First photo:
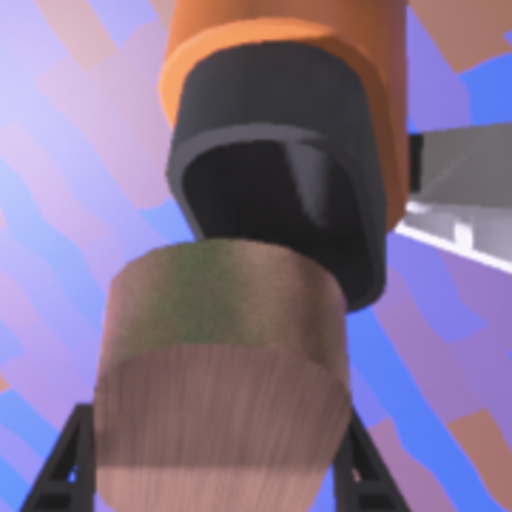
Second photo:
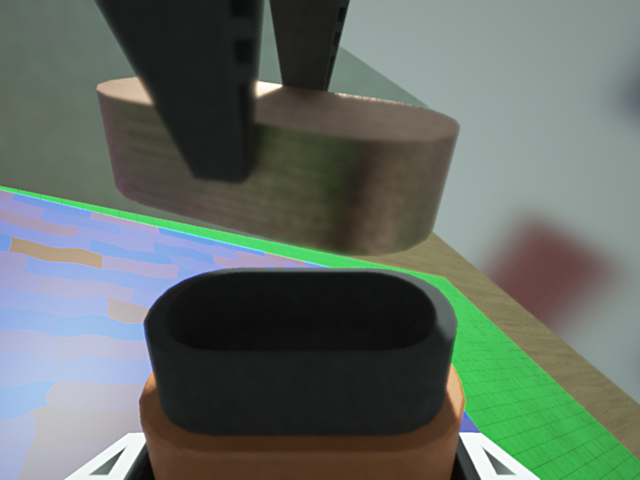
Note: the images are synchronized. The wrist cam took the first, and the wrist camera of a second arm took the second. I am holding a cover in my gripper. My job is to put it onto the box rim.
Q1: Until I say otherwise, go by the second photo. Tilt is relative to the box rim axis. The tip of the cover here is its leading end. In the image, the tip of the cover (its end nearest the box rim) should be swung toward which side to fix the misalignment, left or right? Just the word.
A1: right
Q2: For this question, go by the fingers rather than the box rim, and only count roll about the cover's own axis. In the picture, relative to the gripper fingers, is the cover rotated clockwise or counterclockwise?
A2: It's rotated clockwise.
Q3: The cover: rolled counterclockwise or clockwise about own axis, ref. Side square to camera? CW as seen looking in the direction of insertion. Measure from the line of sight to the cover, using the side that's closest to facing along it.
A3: clockwise
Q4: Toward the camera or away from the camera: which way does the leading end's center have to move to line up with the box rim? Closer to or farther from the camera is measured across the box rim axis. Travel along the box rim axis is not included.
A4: toward
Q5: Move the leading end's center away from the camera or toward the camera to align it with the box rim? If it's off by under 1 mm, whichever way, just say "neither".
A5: toward
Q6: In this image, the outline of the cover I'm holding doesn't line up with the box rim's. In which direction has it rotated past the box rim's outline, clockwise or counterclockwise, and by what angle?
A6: Clockwise, 20°.
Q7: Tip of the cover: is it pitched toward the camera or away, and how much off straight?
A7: Away, 7°
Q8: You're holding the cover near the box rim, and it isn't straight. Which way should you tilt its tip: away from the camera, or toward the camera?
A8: toward
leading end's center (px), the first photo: (216, 358)
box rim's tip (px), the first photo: (283, 236)
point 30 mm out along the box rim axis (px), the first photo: (265, 431)
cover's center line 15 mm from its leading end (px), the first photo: (213, 455)
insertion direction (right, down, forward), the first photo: [0.13, -0.83, 0.55]
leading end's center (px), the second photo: (273, 190)
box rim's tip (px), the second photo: (302, 304)
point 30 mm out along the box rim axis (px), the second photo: (298, 117)
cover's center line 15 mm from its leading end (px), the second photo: (276, 100)
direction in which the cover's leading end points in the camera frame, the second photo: [-0.08, 0.87, 0.49]
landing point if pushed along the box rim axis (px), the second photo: (278, 277)
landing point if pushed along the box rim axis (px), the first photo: (229, 257)
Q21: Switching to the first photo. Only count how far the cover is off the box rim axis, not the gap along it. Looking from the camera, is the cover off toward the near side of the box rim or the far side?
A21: Far side
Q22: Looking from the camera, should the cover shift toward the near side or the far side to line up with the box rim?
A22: Near side
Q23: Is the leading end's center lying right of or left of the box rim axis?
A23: left
